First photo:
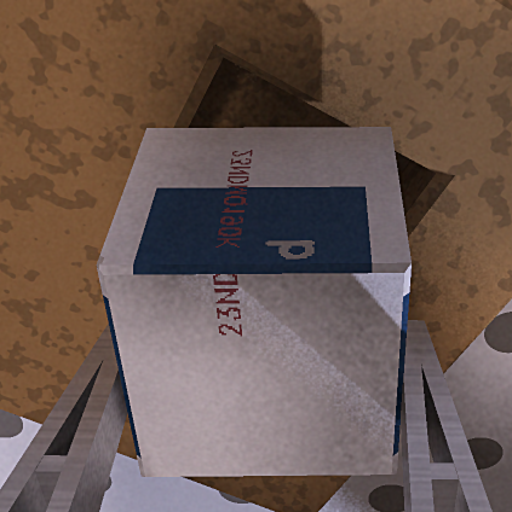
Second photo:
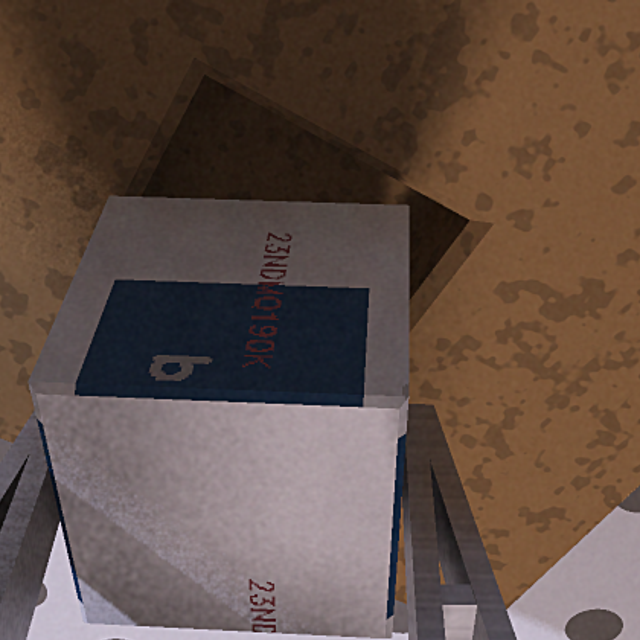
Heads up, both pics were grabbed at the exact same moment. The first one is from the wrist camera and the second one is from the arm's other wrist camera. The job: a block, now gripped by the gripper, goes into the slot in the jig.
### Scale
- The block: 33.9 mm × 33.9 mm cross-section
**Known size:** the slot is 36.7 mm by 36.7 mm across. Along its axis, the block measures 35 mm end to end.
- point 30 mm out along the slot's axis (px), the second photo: (251, 424)
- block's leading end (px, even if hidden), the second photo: (263, 319)
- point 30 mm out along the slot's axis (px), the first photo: (259, 334)
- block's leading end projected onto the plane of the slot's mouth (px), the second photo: (267, 286)
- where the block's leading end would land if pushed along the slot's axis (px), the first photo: (278, 203)

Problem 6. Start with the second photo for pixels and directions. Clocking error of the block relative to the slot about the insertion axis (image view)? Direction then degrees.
CCW 29.8 deg

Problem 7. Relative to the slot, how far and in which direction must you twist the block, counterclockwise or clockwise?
Twist it 29.8° clockwise.
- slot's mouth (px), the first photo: (277, 214)
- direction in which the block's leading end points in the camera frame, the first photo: [-0.01, -0.62, 0.78]

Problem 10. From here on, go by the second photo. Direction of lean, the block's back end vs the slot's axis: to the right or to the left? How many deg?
left, 2.1°
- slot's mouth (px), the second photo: (269, 272)
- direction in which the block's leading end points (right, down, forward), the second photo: [0.06, -0.65, 0.76]
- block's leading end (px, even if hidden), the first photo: (274, 228)

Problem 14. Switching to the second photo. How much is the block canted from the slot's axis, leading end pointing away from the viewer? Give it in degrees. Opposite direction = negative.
-1.2
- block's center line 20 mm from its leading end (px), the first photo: (268, 308)

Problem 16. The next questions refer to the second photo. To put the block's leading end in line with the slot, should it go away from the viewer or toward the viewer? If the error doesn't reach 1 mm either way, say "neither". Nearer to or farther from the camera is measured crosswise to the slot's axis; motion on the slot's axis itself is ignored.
toward

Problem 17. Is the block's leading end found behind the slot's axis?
yes
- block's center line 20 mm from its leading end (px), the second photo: (244, 426)
